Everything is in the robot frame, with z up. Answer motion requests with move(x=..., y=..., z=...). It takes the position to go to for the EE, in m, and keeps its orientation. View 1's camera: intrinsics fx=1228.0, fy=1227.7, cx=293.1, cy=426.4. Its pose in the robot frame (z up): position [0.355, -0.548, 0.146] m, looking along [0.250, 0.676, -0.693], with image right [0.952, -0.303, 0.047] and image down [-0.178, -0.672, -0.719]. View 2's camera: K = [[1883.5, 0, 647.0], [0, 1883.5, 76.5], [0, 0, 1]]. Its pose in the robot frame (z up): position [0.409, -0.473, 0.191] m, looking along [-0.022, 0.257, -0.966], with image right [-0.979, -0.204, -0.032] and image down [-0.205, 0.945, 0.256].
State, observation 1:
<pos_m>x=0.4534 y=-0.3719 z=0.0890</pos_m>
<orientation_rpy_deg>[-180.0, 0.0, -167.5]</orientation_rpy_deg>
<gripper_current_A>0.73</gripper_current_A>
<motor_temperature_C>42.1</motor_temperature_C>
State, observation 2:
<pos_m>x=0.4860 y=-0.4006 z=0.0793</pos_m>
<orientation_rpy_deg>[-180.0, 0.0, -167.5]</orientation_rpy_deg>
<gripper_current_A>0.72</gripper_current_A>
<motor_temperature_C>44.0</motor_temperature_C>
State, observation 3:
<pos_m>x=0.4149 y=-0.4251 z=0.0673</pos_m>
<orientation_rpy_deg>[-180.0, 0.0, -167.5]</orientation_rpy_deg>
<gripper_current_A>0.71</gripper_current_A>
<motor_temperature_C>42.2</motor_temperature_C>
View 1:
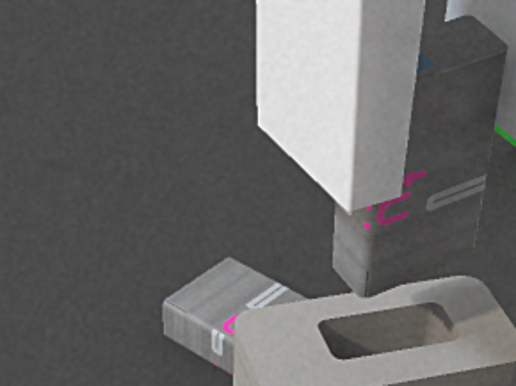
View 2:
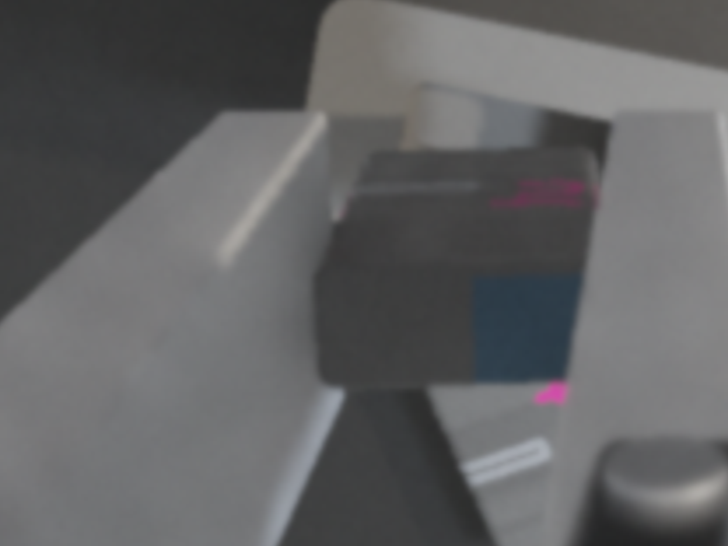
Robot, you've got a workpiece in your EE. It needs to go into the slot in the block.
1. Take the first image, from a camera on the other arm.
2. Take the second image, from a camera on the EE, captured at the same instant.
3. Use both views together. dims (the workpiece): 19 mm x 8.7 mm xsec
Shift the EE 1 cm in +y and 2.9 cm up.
move(x=0.4149, y=-0.4151, z=0.0963)
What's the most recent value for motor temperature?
42.2 C
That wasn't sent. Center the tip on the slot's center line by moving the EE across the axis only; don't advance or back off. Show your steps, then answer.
Now at x=0.4149 y=-0.4251 z=0.0673
Move by x=-0.0012 y=-0.0008 z=0.0000
x: 0.4149 - 0.0012 = 0.4137
y: -0.4251 - 0.0008 = -0.4259
z: 0.0673 + 0.0000 = 0.0673
Answer: move(x=0.4137, y=-0.4259, z=0.0673)
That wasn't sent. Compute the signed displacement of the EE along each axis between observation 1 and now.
x=-0.0385 y=-0.0532 z=-0.0217
